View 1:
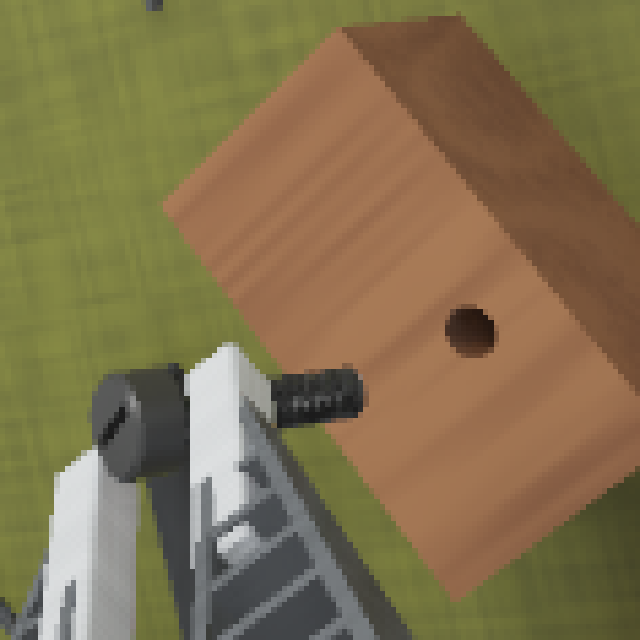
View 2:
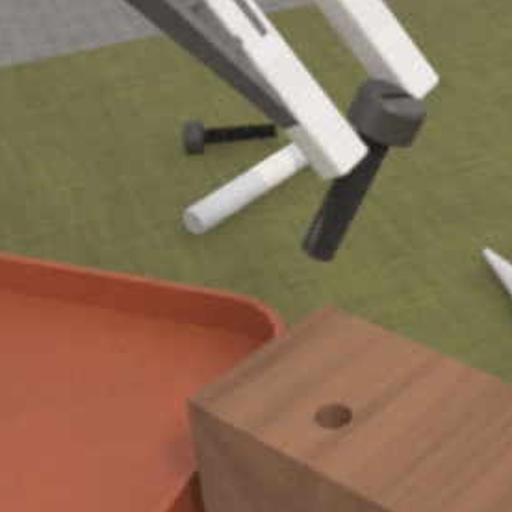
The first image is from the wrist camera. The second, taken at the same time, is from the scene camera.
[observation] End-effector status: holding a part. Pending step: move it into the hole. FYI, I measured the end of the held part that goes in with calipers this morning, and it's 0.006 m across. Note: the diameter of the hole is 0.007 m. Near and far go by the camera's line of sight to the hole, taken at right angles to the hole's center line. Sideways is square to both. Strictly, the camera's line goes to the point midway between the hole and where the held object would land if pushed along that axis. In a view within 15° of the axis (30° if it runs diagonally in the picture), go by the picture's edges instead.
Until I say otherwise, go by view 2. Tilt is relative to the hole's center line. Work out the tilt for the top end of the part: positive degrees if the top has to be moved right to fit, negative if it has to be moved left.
-29°
